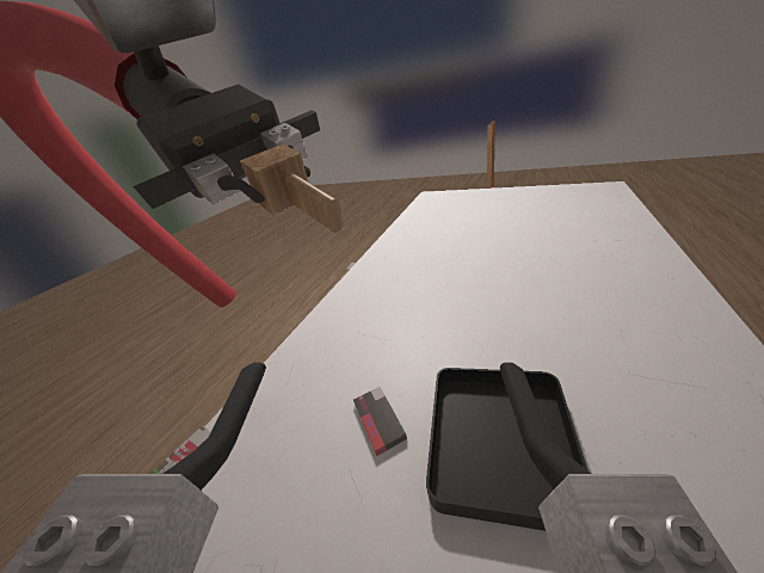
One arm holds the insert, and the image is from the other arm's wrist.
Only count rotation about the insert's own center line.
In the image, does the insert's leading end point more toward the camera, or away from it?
Toward
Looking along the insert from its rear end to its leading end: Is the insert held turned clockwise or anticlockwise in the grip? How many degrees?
Anticlockwise, 4°
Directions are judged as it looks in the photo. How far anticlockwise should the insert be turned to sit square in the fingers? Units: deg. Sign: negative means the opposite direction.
4
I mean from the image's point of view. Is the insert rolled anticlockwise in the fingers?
No
